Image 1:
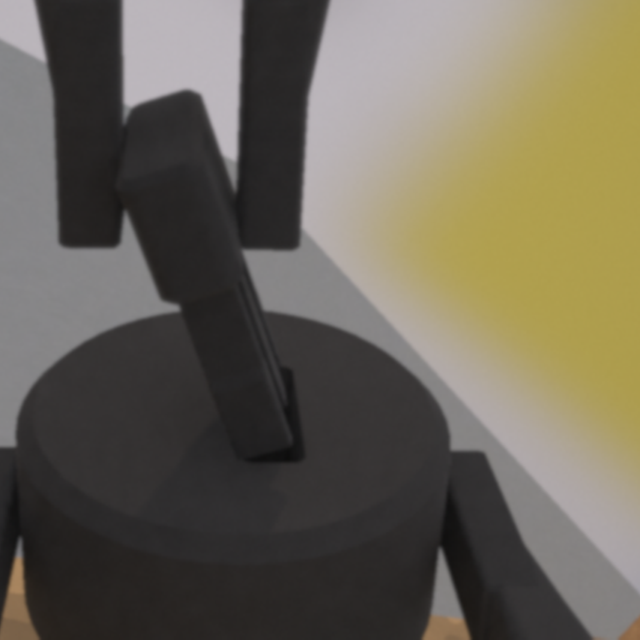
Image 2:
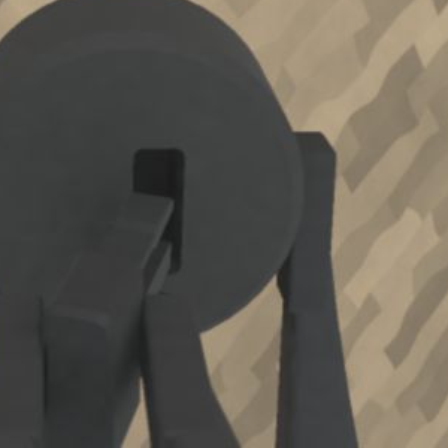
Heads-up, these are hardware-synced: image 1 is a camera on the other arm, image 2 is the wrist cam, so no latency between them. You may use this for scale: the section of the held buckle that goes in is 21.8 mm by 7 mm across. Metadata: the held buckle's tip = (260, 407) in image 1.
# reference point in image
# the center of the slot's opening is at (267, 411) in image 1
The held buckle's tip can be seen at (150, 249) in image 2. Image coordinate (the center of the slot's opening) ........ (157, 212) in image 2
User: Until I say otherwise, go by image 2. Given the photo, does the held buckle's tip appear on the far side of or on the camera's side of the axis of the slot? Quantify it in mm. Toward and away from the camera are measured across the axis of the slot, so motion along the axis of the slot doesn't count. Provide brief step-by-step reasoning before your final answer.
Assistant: Image 2: leading end at (150, 249), slot at (157, 212)
Image 1: leading end at (260, 407), slot at (267, 411)
Let g be the gap along the axis, d the offset away from image 2's camera, and s the offset to the right in image 2
s ≈ -2.3 mm
In image 2 it looks 5.5 mm out along the axis: 0.46 g + 0.89 d + 0.01 s = 5.5
In image 1 it looks 0.5 mm out along the axis: 0.83 g - 0.53 d + 0.15 s = 0.5
Solving: g = 3.7 mm, d = 4.3 mm
Answer: 4.3 mm to the far side
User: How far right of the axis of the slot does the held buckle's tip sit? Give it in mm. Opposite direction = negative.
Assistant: -2.3
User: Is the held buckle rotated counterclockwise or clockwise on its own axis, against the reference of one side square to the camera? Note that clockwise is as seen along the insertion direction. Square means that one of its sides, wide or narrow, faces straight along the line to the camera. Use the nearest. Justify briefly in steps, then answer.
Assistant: Across its leading end, its midline runs from (129, 245) to (171, 252)
Square to the camera, that would run from (131, 238) to (169, 259)
So it's rolled about 22° counterclockwise
Answer: Counterclockwise
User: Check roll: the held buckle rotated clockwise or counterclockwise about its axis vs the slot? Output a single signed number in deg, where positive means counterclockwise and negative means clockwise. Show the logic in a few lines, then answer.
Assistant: Across its leading end, its midline runs from (129, 245) to (171, 252)
Matched to the slot, that would run from (129, 245) to (171, 252)
So it's rolled about 0°
Answer: 0
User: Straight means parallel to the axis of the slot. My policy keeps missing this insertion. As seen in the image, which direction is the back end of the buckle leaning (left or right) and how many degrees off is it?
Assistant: Left, 19 degrees
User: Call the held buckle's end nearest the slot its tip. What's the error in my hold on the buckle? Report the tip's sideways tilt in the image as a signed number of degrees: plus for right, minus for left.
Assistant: 19°
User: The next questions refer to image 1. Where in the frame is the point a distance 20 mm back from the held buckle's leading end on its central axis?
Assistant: (213, 278)
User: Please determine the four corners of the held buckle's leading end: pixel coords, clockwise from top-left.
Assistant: (231, 372), (280, 359), (292, 445), (237, 460)
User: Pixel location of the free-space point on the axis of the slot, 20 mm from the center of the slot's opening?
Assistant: (273, 278)
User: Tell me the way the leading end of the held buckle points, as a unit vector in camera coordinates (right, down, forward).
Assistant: [0.31, 0.87, 0.39]
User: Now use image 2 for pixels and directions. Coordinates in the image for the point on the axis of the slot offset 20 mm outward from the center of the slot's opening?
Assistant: (169, 274)
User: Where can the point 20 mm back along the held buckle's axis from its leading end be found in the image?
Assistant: (117, 314)
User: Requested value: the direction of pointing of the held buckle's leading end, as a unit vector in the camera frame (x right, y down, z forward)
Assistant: [0.32, -0.29, 0.90]
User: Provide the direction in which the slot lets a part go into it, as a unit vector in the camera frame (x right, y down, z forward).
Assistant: [-0.01, -0.29, 0.96]
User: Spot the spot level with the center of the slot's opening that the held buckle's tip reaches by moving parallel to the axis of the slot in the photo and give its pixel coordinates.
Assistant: (148, 238)
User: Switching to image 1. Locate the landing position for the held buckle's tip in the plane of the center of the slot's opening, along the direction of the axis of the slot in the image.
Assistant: (259, 431)
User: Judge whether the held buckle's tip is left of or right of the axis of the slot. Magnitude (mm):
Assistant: 1.0 mm left
